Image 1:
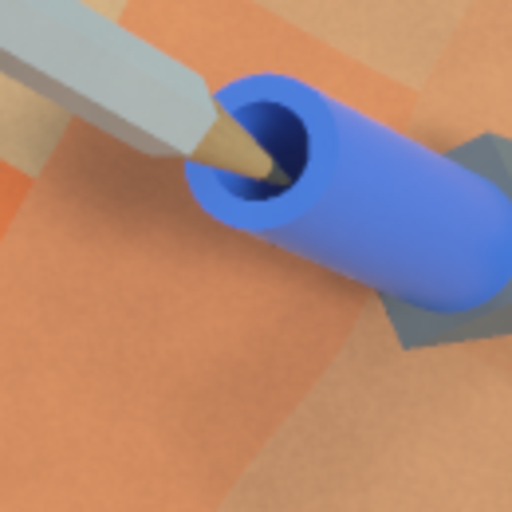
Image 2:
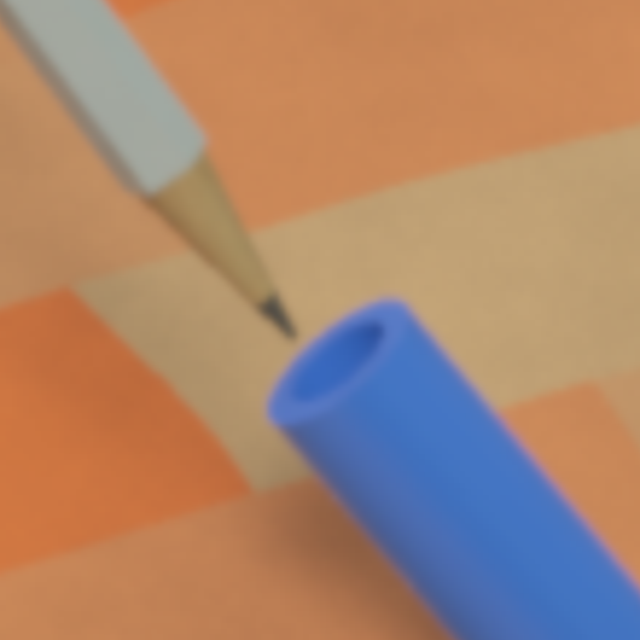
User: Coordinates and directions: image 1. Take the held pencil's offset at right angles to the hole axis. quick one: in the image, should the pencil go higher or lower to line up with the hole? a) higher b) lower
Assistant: a
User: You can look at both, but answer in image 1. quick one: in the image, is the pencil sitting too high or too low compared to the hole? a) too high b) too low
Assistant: b
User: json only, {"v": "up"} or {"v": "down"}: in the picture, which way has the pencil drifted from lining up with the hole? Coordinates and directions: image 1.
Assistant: {"v": "down"}
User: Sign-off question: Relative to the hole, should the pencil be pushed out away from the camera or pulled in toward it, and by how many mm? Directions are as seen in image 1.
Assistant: Out away from the camera, 7.4 mm
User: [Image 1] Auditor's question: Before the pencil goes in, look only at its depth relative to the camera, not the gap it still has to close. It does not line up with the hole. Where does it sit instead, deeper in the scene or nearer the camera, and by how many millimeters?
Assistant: Nearer the camera, 7.4 mm
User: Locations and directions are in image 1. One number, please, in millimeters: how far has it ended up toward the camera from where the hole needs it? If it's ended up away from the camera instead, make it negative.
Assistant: +7.4 mm
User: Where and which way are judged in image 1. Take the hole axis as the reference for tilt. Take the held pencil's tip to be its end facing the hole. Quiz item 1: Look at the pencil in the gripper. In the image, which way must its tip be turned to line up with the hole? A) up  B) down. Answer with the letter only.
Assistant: A
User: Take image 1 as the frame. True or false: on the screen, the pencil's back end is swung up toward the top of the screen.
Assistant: True
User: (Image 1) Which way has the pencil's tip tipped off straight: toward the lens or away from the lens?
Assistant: Toward the lens, by 4°.
